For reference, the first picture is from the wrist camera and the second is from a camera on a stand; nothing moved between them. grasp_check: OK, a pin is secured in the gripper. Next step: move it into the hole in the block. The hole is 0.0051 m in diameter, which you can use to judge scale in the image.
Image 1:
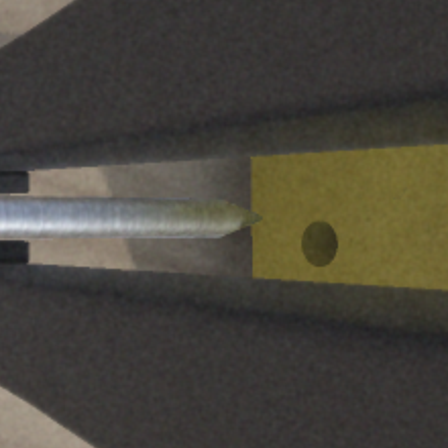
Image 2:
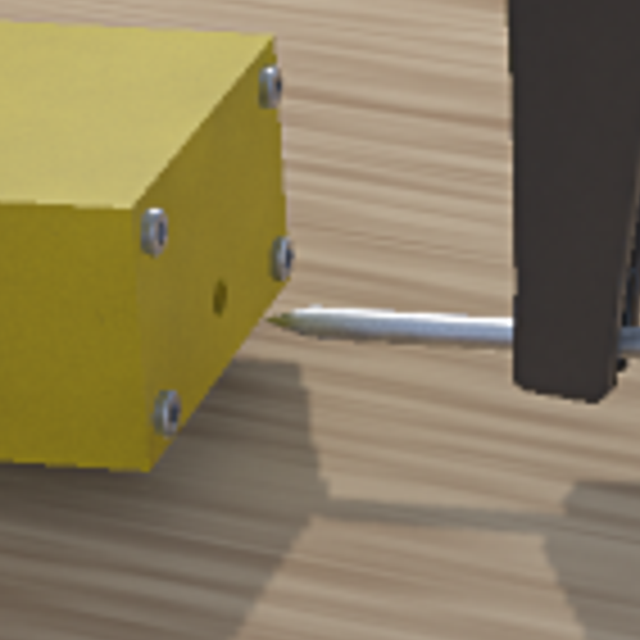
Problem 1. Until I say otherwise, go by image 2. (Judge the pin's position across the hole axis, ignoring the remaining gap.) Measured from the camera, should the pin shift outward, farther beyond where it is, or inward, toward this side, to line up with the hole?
Outward
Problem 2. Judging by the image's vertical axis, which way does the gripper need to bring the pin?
Up
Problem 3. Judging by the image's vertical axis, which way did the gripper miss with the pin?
Down
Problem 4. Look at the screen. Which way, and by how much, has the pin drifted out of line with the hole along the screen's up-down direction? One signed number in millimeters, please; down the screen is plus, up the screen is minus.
+3 mm
